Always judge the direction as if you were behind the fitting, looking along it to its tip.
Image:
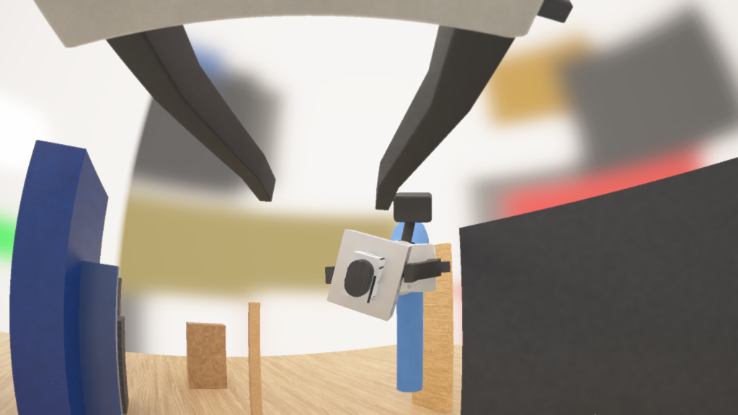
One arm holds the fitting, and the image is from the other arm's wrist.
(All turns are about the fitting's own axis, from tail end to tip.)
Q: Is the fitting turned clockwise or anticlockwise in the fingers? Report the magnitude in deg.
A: anticlockwise, 18°
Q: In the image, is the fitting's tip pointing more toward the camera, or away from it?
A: toward
